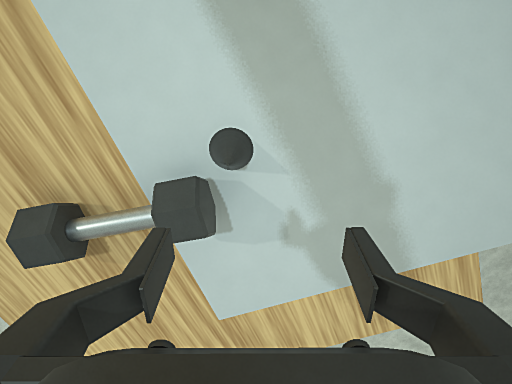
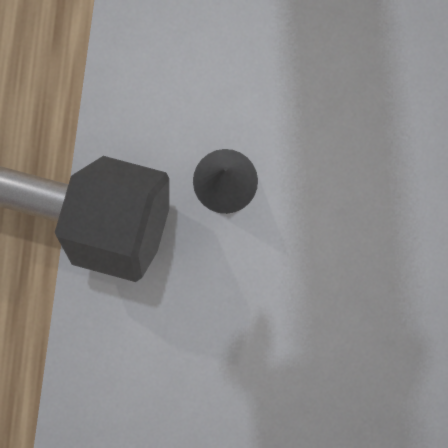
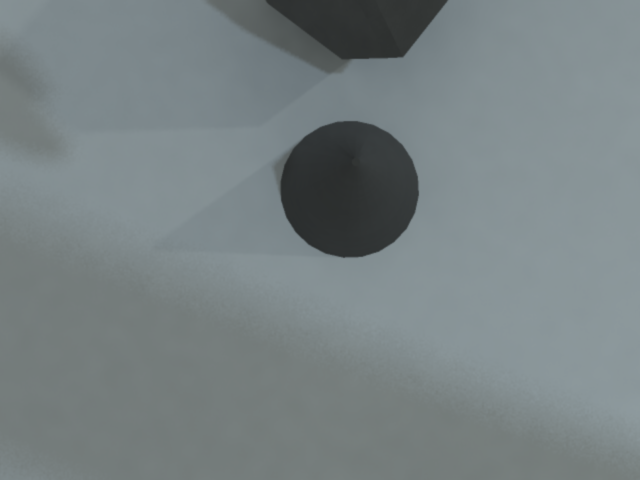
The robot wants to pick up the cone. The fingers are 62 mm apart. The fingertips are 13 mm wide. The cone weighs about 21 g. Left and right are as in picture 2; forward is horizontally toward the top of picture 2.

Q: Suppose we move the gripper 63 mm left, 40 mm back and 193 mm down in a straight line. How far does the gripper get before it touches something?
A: About 176 mm
